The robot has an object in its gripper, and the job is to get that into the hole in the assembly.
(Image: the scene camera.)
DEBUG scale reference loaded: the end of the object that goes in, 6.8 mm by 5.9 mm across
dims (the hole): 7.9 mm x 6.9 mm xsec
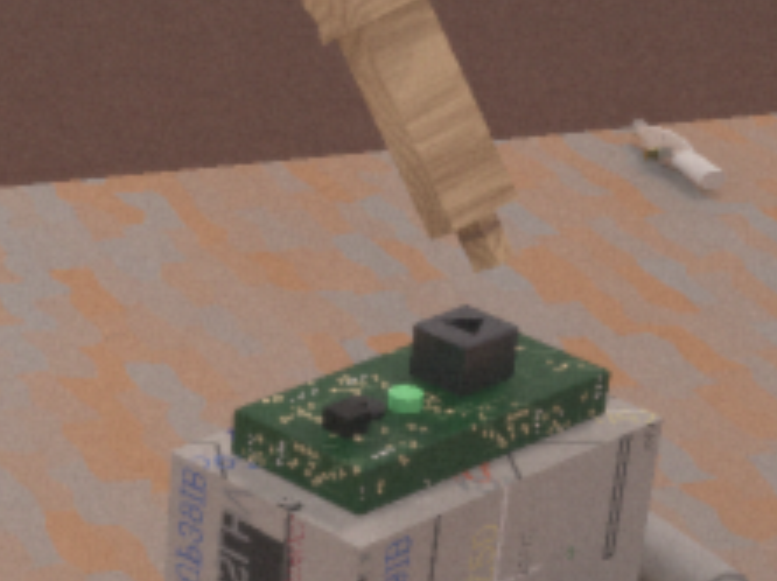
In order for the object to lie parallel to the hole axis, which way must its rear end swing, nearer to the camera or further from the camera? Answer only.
nearer

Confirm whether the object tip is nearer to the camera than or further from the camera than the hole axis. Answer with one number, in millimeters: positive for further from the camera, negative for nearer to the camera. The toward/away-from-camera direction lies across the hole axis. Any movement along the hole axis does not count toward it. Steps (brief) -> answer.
Tip at (496, 264), hole at (466, 324)
Gap along the axis ≈ 13.2 mm
Pushed straight in, it lands at (487, 342)
Its miss has a component of 16.1 px nearer to the camera
Scale that way ≈ 2.51 px/mm
Offset = 16.1 / 2.51 = 6.4 mm
So: -6.4

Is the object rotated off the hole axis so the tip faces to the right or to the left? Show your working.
Tip at (496, 264)
30 mm back along its center line: (414, 89)
If it were straight, that would be at (518, 78)
The difference has a component of 102.6 px to the left
At about 6.66 px/mm, that's 102.6 / 6.66 = 15.4 mm
Its rear end leans asin(15.4 / 30) = 31° that way, so its tip points to the right
So: right

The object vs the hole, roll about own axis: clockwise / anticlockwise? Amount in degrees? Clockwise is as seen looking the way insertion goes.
Unclear from this view: somewhere between 17° clockwise and 20° anticlockwise. I'd look again from closer, or from another side.
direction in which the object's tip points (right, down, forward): [0.44, 0.89, 0.12]
